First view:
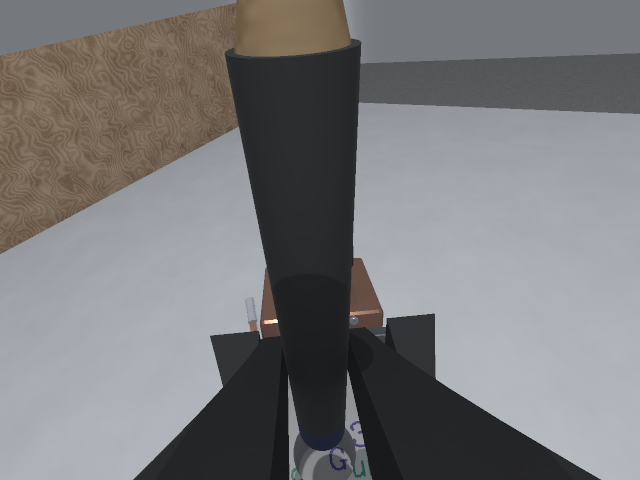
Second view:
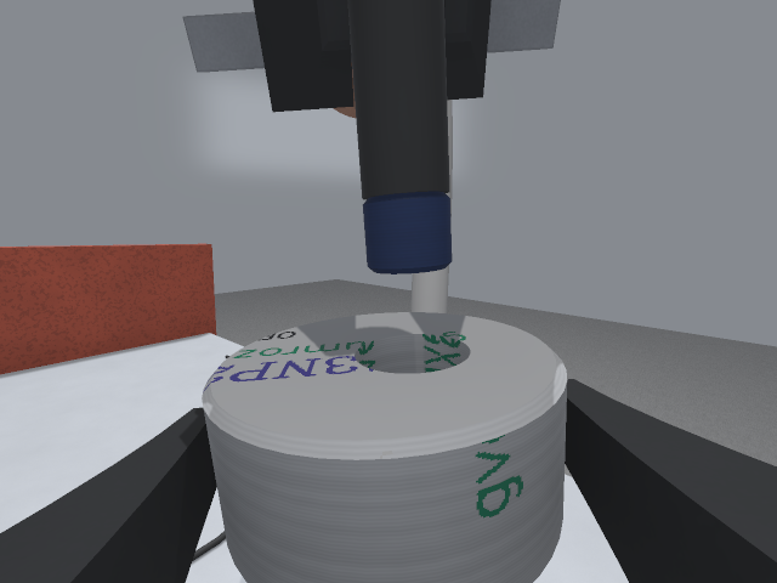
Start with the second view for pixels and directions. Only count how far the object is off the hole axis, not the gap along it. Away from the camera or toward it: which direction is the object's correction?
Away from the camera.
